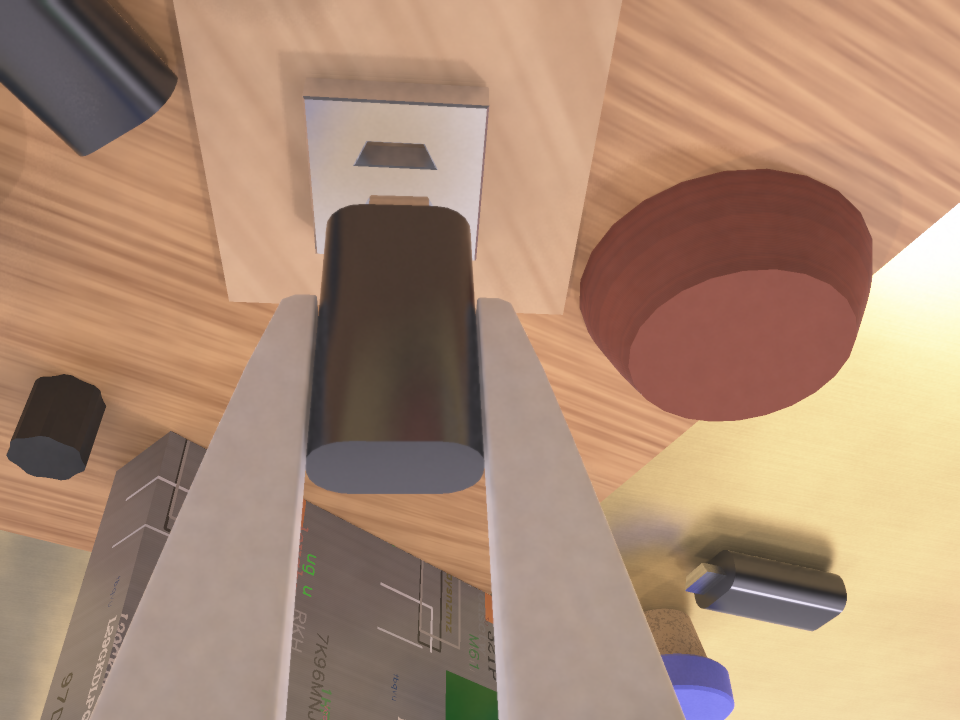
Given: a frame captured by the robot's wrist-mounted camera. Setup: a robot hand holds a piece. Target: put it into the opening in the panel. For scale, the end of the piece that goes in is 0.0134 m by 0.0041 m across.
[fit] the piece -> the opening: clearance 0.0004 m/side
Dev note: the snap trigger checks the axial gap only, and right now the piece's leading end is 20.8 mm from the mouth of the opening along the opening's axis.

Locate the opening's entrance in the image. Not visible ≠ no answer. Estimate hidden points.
(395, 155)

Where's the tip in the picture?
(399, 204)

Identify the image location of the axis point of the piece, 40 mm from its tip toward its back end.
(396, 411)

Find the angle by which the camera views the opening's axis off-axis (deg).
36 deg

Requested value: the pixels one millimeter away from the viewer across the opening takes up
4.6

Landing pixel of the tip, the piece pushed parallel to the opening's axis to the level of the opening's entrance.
(404, 131)

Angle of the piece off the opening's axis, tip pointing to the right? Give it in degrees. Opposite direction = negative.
-3

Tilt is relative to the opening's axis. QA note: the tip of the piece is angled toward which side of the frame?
Left

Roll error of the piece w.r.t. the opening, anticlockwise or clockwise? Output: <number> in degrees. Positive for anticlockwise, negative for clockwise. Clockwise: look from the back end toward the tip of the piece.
-1

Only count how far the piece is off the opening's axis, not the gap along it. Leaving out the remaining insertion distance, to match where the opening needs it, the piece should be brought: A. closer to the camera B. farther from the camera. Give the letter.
B

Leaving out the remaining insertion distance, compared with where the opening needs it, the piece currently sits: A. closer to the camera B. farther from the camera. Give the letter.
A

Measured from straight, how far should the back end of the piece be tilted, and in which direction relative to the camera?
6°, toward the camera

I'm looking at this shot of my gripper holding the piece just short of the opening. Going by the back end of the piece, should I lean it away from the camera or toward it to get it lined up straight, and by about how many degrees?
Toward the camera, 6°

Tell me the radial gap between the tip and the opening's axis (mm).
5.5 mm
